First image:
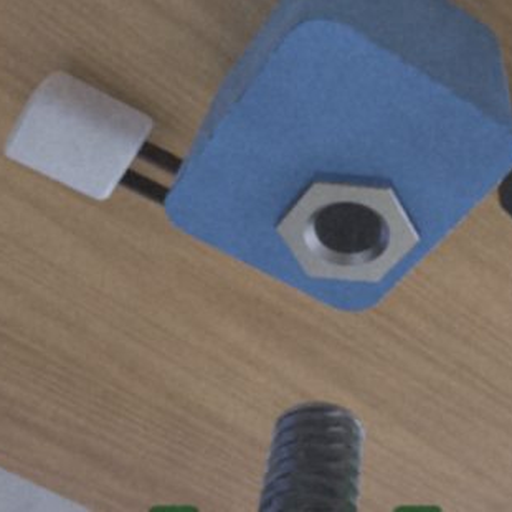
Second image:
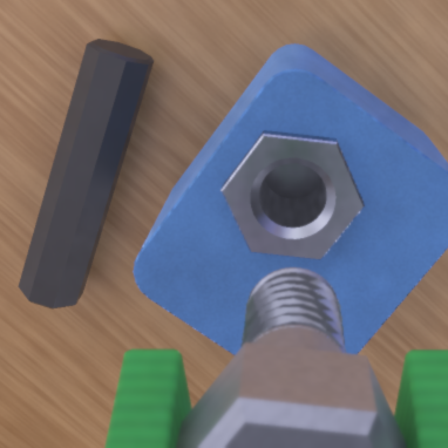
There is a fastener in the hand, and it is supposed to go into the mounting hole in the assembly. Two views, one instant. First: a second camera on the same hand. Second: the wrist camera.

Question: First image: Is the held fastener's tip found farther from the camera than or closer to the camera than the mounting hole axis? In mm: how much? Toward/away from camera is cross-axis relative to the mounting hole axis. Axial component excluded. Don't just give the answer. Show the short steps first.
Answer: The first image: tip at [319, 428], mounting hole at [347, 234]
The second image: tip at [293, 308], mounting hole at [292, 198]
Let g be the gap along the axis, d the offset away from the first image's camera, and s the offset to the right in the first image
s ≈ -0.4 mm
In the first image it looks 32.1 mm out along the axis: 0.7 g + 0.72 d = 32.1
In the second image it looks 18.3 mm out along the axis: 0.34 g - 0.93 d - 0.14 s = 18.3
Solving: g = 48.0 mm, d = -2.1 mm
Answer: closer, 2.1 mm

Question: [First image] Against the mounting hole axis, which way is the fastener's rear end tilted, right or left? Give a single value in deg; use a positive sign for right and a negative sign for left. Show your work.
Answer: Tip at [319, 428]
10 mm back along its center line: [311, 489]
If it were straight, that would be at [311, 489]
The difference has a component of 0.0 px left
At about 6.29 px/mm, that's 0.0 / 6.29 = 0.0 mm
Its rear end leans asin(0.0 / 10) = 0° that way
Answer: 0
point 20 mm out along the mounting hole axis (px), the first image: [338, 303]
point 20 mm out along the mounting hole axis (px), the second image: [292, 231]
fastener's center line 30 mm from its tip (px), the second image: [293, 427]
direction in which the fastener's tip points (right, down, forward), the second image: [0.01, -0.21, 0.98]
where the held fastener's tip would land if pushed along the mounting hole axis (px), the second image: [293, 207]
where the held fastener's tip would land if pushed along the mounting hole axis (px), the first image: [346, 228]

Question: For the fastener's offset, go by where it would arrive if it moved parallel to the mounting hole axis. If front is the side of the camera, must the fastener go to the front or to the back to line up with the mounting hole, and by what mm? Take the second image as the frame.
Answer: To the front, 2.0 mm.

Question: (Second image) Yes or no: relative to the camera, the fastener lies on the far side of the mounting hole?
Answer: Yes
